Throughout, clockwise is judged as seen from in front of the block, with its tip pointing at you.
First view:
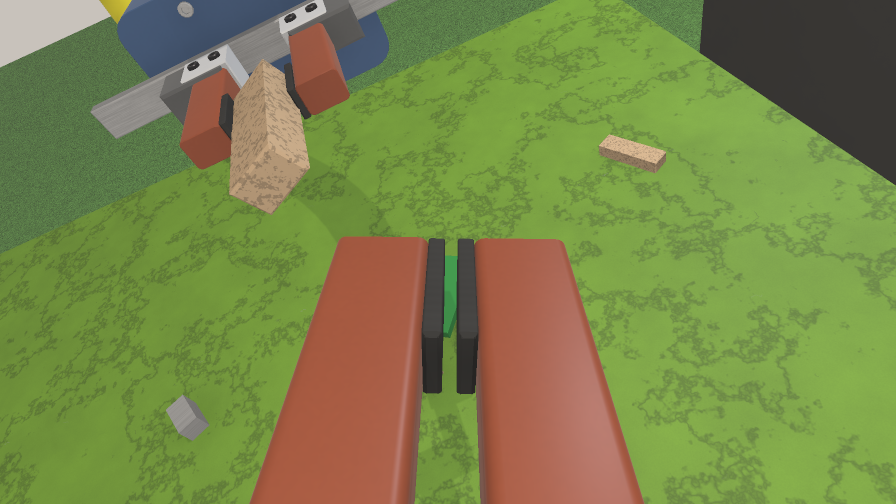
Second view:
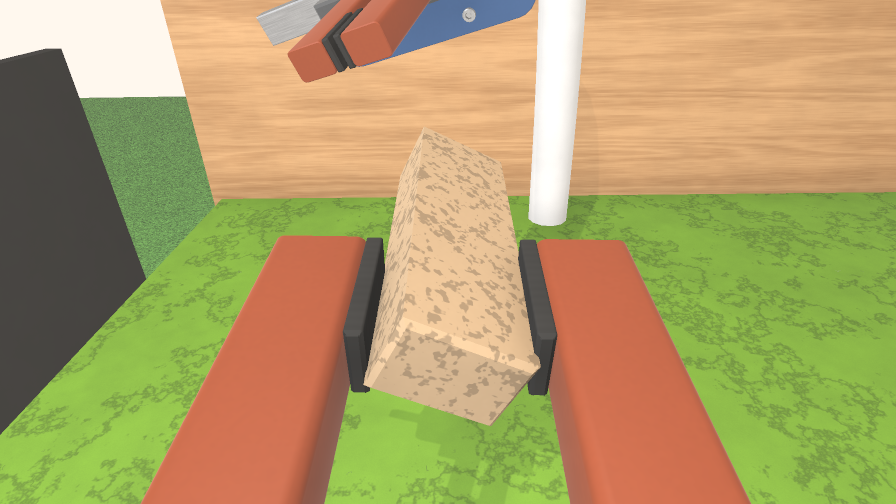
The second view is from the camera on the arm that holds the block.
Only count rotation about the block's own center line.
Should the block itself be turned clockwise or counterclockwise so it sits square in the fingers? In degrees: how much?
Clockwise, 26 degrees
